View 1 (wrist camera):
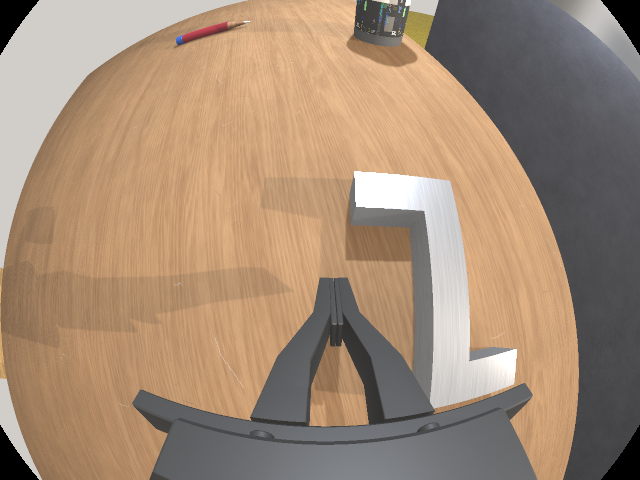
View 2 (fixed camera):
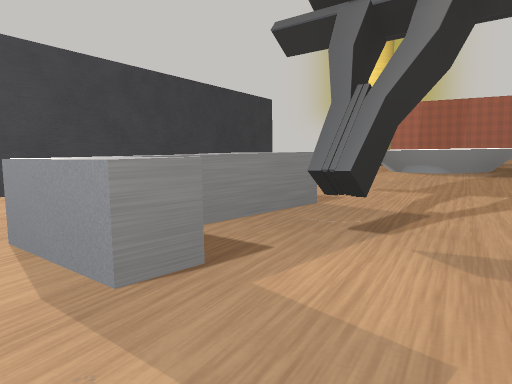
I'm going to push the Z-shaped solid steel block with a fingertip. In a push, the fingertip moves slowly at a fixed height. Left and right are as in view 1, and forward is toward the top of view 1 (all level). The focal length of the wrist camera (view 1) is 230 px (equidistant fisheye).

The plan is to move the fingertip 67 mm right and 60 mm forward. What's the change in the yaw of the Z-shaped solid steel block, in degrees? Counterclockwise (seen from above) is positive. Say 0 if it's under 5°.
-25

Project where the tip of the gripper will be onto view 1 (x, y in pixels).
(439, 184)
